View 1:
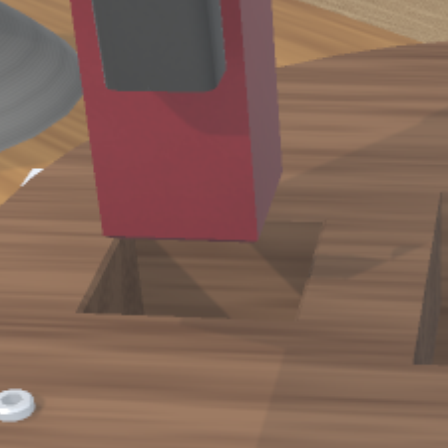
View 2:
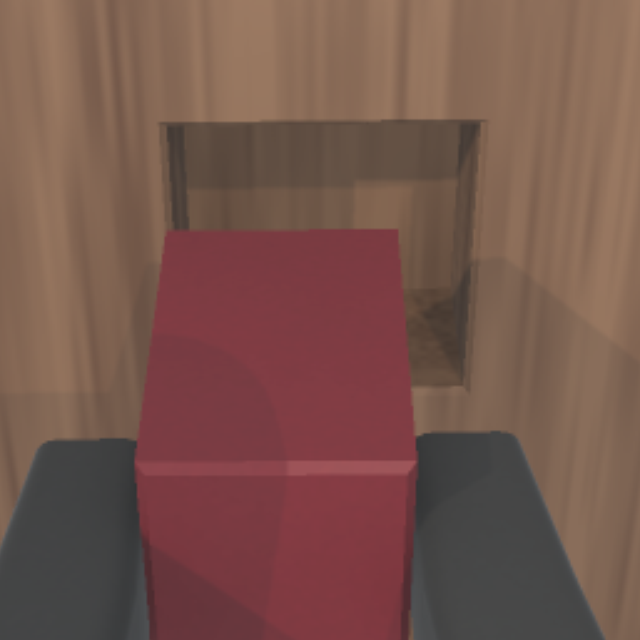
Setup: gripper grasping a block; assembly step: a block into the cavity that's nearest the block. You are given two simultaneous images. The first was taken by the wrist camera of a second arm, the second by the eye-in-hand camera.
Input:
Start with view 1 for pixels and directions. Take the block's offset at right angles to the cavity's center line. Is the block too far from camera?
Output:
No
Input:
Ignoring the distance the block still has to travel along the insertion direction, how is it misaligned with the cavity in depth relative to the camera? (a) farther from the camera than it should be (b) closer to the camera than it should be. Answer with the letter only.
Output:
b
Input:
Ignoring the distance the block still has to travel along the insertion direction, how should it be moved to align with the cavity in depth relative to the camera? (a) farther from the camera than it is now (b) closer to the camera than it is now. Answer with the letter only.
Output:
a
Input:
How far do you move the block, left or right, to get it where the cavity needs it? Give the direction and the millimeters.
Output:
0.8 mm right
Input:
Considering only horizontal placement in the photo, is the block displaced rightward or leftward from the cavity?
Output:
It's displaced leftward.
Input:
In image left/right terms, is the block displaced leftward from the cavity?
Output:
Yes
